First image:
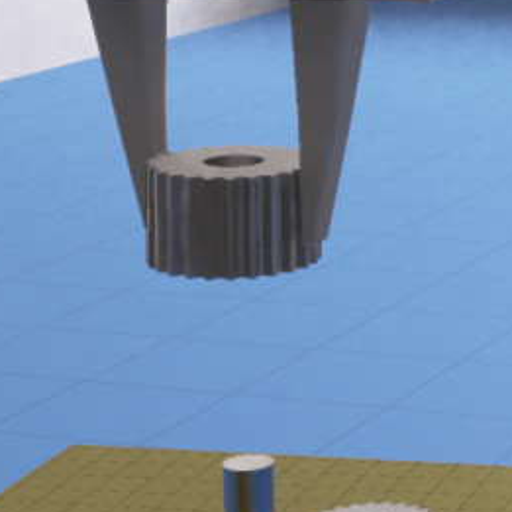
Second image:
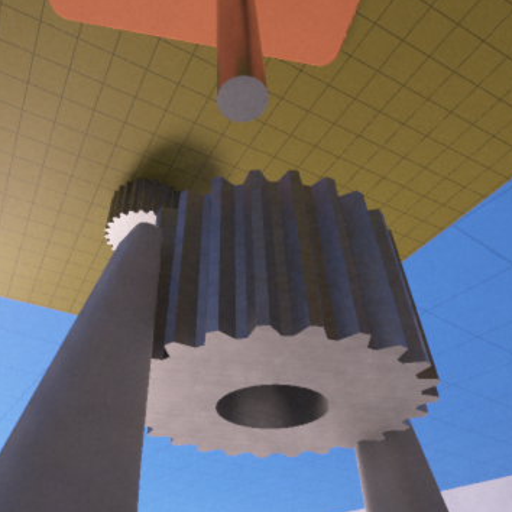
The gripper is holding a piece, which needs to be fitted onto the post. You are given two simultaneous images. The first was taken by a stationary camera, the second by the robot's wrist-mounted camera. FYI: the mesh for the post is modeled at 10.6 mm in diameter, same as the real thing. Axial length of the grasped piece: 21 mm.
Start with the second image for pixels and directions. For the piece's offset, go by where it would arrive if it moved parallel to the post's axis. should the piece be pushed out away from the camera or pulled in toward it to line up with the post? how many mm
pulled in toward the camera, 0.7 mm
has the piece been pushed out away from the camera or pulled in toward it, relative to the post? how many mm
pushed out away from the camera, 0.7 mm
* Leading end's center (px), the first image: [234, 259]
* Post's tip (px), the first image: [248, 462]
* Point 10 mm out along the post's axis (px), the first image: [246, 415]
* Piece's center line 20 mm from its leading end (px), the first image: [233, 163]
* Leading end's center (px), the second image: [263, 267]
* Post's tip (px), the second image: [242, 99]
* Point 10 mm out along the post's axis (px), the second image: [244, 128]
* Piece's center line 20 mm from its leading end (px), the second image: [271, 403]
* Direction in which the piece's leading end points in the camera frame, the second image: [0.02, -0.75, 0.66]
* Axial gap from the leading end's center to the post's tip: 43.0 mm
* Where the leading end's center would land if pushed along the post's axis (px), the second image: [248, 102]
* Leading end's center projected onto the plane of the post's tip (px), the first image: [241, 462]
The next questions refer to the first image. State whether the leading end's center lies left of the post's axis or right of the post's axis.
Left
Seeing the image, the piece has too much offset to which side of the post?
The left
